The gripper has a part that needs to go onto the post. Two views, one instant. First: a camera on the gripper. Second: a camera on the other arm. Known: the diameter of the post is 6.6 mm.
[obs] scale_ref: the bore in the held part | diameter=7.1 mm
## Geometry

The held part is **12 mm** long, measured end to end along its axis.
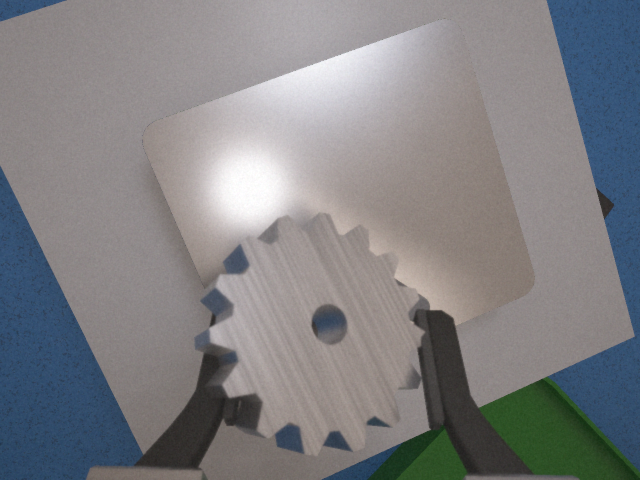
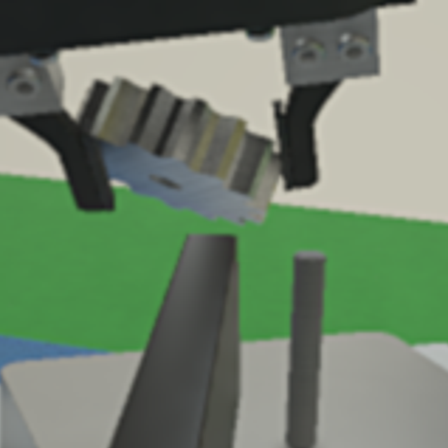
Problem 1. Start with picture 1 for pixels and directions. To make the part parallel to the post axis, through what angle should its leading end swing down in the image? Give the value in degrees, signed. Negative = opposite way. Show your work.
Leading end at (301, 332)
10 mm back along its center line: (324, 325)
If it were straight, that would be at (308, 351)
The difference has a component of 21.8 px up in the image
At about 5.44 px/mm, that's 21.8 / 5.44 = 4.0 mm
Its back end leans asin(4.0 / 10) = 24° that way, so its leading end points down in the image
=> -24
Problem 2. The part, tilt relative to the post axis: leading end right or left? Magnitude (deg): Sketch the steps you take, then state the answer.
Leading end at (301, 332)
10 mm back along its center line: (324, 325)
If it were straight, that would be at (308, 351)
The difference has a component of 17.0 px right
At about 5.58 px/mm, that's 17.0 / 5.58 = 3.0 mm
Its back end leans asin(3.0 / 10) = 17° that way, so its leading end points left
=> 17 degrees left
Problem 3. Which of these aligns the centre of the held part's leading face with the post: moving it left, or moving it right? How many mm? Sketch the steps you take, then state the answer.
Leading end at (301, 332), post at (417, 309)
Gap along the axis ≈ 13.2 mm
Pushed straight on, it lands at (295, 314)
Its miss has a component of 122.5 px left
Scale that way ≈ 4.21 px/mm
Offset = 122.5 / 4.21 = 29.1 mm
=> 29.1 mm right
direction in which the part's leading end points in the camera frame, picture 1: [-0.43, 0.30, 0.85]
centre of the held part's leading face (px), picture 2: (165, 182)
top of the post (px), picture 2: (310, 253)
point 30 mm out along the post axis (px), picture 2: (317, 104)
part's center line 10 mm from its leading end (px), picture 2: (183, 136)
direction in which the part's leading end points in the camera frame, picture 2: [-0.32, 0.91, -0.28]
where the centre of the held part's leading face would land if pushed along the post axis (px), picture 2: (163, 248)
